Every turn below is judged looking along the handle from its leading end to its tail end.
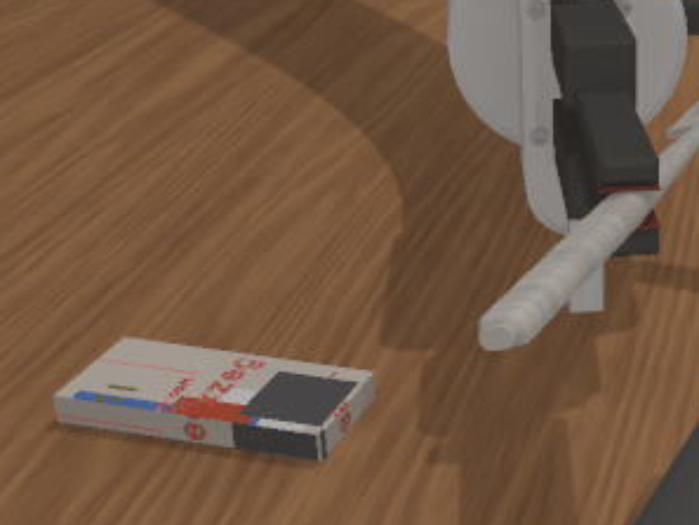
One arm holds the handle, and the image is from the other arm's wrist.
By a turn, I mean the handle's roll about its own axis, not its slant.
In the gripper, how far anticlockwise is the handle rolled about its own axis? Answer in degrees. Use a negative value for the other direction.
17.3
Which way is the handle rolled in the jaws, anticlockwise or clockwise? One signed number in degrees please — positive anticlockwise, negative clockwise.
17.3
